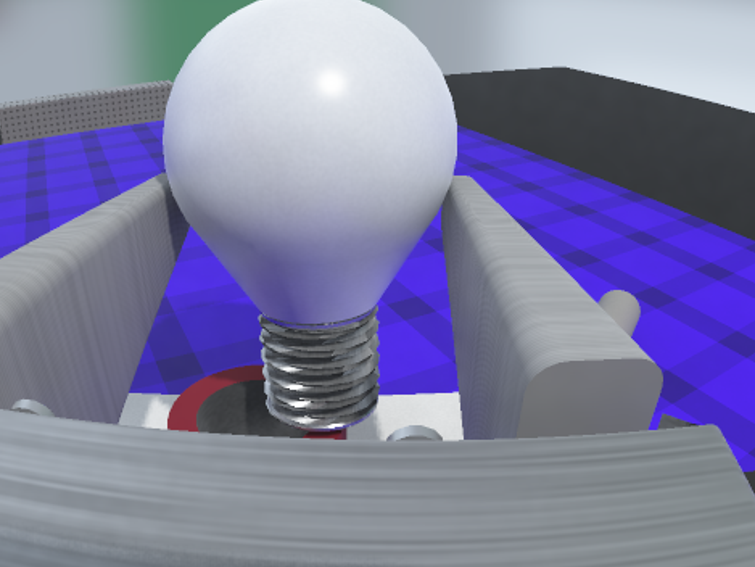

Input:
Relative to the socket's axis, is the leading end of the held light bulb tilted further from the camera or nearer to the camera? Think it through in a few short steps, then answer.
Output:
If it were straight, the held light bulb would be seen about 53° from end-on
It's seen about 58° from end-on
Its tail end leans 58 - 53 = 5° further from the camera, so its leading end points nearer to the camera
=> nearer
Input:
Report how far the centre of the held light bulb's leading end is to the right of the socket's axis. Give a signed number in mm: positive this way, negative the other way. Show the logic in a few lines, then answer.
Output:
Leading end at [323, 402], socket at [255, 414]
Gap along the axis ≈ 1.3 mm
Pushed straight in, it lands at [323, 407]
Its miss has a component of 68.0 px to the right
Scale that way ≈ 4.43 px/mm
Offset = 68.0 / 4.43 = 15.3 mm
=> +15.3
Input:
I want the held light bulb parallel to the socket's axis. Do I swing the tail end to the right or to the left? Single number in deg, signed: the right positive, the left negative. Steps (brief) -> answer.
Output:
Leading end at [323, 402]
50 mm back along its center line: [311, 186]
If it were straight, that would be at [313, 193]
The difference has a component of 0.0 px to the right
At about 5.08 px/mm, that's 0.0 / 5.08 = 0.0 mm
Its tail end leans asin(0.0 / 50) = 0° that way
=> 0
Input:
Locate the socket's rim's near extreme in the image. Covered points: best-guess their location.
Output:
[256, 453]
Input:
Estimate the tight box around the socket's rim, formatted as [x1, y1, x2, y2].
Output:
[196, 379, 316, 453]
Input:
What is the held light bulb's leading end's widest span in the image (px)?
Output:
104
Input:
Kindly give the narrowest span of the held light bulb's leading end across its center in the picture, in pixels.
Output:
54
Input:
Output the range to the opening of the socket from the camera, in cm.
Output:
15.2 cm
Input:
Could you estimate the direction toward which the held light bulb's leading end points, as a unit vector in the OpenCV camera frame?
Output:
[0.02, 0.97, 0.24]
